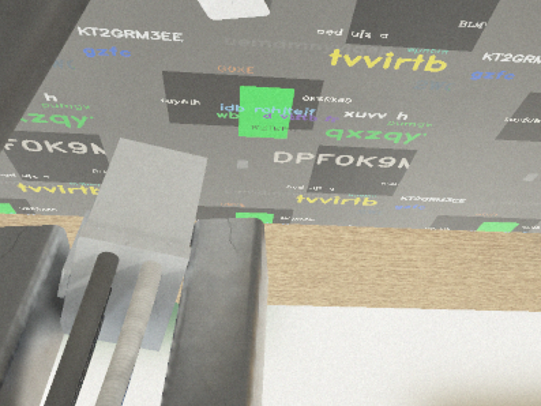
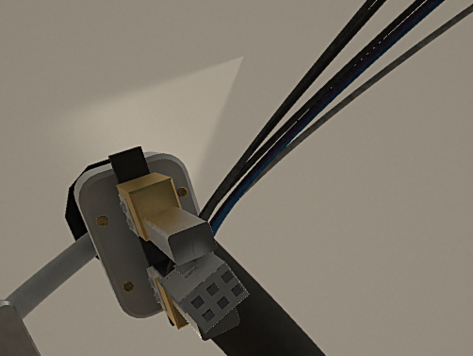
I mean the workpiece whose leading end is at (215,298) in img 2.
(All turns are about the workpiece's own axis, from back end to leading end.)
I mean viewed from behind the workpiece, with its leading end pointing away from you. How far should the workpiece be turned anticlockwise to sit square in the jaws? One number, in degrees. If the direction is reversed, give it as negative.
19
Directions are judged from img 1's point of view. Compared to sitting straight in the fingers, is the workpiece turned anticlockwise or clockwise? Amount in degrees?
Clockwise, 19°
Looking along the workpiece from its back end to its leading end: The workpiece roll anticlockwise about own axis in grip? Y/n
No
